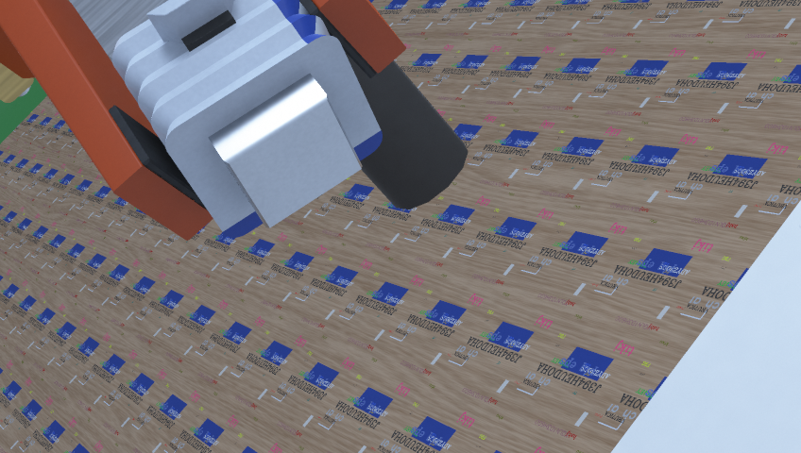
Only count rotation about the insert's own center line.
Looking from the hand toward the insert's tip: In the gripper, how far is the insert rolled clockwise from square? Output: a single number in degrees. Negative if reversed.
-13
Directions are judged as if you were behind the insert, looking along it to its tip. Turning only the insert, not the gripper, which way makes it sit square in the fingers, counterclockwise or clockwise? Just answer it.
Clockwise
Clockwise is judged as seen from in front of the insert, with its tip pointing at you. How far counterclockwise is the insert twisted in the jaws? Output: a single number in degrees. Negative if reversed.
-13
